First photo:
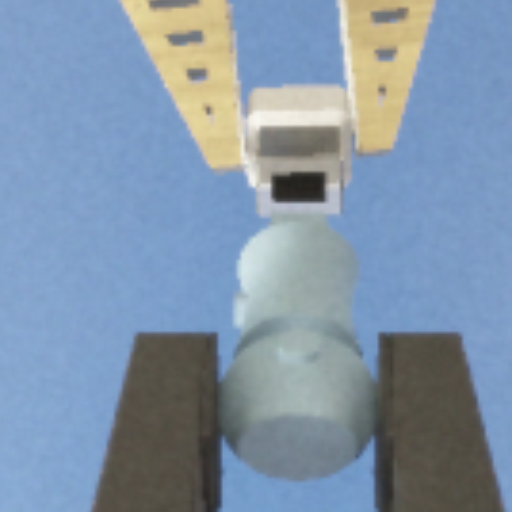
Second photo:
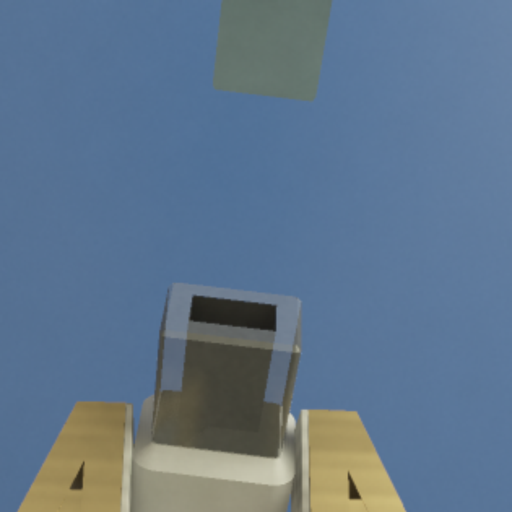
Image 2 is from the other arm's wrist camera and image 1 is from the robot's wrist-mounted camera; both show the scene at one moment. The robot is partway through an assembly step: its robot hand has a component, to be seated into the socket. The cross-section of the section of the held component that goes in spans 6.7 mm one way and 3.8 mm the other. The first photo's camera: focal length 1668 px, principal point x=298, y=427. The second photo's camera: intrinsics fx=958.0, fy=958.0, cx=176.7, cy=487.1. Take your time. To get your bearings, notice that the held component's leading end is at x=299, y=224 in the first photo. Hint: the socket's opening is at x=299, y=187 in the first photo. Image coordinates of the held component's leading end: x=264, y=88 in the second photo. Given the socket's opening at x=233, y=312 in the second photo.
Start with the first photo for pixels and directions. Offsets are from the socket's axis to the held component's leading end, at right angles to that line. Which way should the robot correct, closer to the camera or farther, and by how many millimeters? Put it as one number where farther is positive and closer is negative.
+3.3 mm

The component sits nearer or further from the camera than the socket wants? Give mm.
Nearer, 3.3 mm.

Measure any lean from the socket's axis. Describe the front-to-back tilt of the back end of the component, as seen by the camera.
Leaning away from the camera
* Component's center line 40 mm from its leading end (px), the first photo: x=297, y=423
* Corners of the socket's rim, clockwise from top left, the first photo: x=271, y=173, x=326, y=172, x=326, y=202, x=272, y=203
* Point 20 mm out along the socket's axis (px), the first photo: x=299, y=253
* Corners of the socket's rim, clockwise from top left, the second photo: x=192, y=294, x=276, y=304, x=275, y=331, x=188, y=320
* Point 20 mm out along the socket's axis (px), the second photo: x=268, y=58
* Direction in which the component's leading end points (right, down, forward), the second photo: [-0.09, 0.81, 0.58]
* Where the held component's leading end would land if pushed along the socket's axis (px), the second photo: x=230, y=334
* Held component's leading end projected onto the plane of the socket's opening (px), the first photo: x=299, y=163

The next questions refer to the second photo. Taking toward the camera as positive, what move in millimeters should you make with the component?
-3.3 mm
